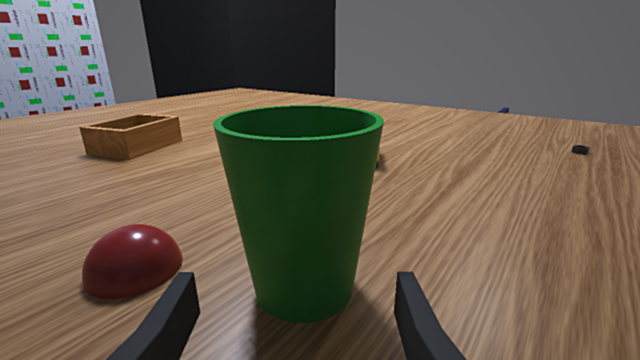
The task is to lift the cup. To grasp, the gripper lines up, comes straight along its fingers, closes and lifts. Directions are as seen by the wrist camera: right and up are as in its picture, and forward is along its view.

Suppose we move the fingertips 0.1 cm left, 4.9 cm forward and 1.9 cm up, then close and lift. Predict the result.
It's held firmly, and lifts cleanly.

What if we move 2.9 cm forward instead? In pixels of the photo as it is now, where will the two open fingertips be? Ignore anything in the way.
[220, 272] and [381, 272]
